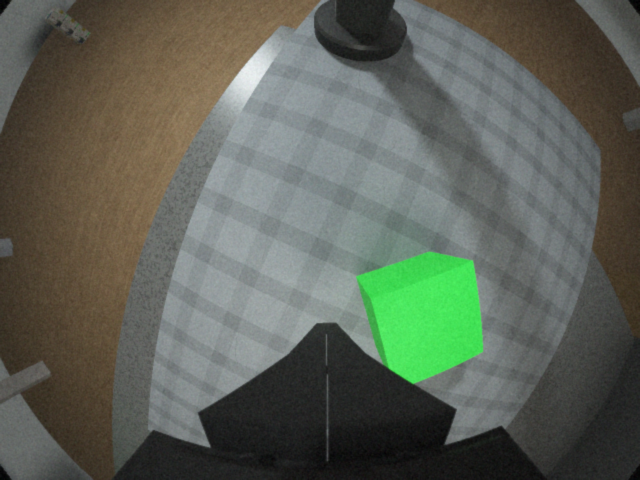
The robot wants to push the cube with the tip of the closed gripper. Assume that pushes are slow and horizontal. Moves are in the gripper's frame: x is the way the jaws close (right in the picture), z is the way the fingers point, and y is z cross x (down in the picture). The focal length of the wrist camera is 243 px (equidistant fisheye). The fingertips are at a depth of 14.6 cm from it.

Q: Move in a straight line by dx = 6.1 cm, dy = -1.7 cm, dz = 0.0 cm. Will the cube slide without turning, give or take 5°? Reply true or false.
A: false
